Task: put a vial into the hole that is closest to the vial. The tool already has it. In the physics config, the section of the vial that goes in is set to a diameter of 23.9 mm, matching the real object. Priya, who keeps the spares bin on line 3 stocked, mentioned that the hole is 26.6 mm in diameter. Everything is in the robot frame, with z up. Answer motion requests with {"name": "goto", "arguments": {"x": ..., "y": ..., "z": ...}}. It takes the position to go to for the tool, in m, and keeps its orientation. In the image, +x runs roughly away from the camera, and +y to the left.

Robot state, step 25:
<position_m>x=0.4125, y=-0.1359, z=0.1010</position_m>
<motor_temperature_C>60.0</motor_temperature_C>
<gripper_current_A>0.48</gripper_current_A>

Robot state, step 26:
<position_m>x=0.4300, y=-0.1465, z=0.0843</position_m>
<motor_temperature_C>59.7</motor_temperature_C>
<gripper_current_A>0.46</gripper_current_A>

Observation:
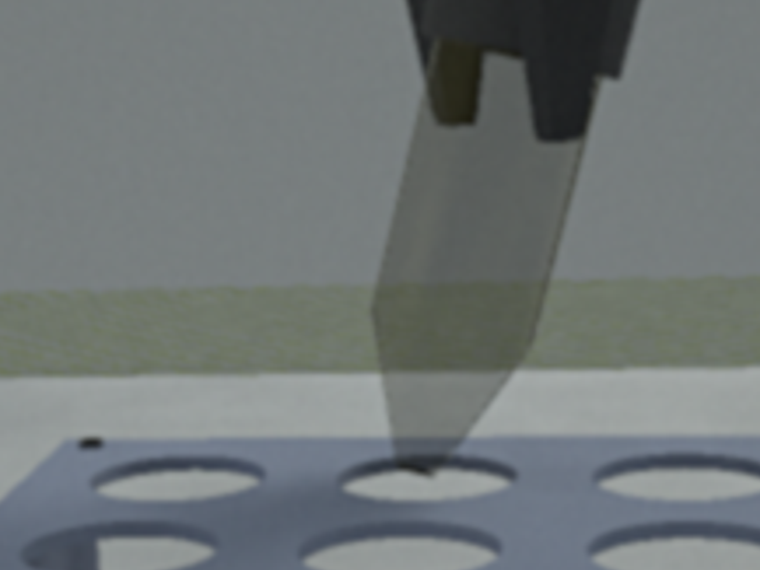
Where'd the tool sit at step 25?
x=0.4125, y=-0.1359, z=0.1010
